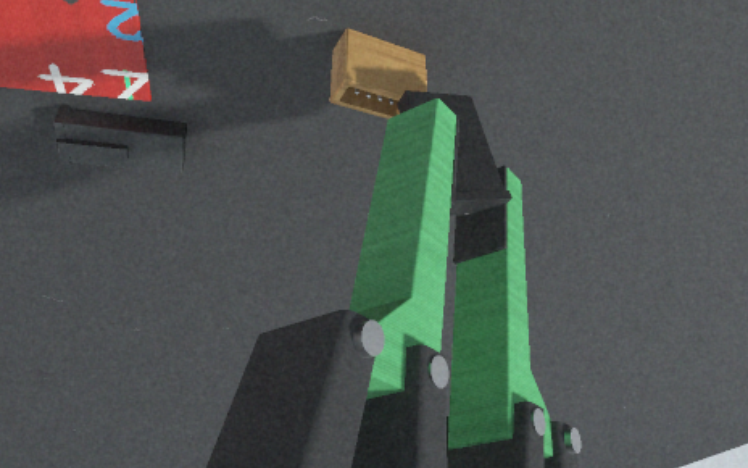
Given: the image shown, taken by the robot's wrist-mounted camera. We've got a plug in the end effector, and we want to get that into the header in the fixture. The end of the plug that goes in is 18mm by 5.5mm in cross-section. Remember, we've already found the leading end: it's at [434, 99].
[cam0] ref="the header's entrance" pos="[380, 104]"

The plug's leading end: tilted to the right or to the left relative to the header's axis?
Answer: left
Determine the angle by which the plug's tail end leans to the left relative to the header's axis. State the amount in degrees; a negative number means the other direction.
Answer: -11
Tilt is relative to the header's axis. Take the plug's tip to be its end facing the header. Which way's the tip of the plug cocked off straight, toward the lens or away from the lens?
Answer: Toward
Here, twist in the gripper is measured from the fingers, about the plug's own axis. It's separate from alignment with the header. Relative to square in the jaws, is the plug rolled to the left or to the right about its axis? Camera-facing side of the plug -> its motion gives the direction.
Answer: left
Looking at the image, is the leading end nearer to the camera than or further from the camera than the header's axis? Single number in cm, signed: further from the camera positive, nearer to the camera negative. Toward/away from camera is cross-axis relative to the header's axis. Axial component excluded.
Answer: -0.50
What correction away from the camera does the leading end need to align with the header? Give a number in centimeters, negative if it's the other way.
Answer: 0.50
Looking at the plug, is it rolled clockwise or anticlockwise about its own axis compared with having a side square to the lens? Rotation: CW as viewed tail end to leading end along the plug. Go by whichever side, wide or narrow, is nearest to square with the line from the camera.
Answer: clockwise
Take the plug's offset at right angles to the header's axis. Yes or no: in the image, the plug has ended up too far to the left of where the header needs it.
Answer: No
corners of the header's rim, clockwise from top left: [348, 86], [420, 107], [408, 121], [338, 101]
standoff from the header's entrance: 0.32 cm
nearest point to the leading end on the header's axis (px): [380, 114]
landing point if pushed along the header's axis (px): [434, 89]
